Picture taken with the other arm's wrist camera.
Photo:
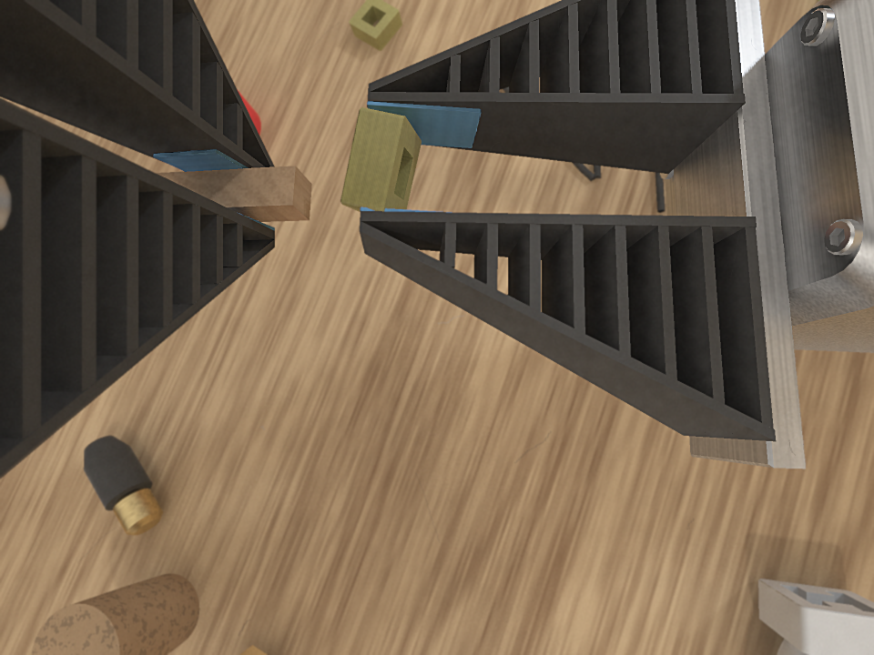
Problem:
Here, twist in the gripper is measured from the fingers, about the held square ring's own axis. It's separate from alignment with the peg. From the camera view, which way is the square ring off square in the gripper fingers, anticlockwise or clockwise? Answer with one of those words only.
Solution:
anticlockwise
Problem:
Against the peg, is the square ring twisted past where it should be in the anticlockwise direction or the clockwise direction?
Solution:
anticlockwise
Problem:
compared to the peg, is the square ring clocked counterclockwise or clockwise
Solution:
counterclockwise
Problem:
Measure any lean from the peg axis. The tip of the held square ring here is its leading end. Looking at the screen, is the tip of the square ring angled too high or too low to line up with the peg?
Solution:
Too high
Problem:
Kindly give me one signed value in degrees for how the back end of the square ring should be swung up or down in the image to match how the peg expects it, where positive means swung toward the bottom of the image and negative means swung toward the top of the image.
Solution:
-14°
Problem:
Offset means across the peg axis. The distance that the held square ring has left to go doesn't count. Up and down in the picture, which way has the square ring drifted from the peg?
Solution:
Up
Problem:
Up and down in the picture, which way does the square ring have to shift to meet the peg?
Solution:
Down
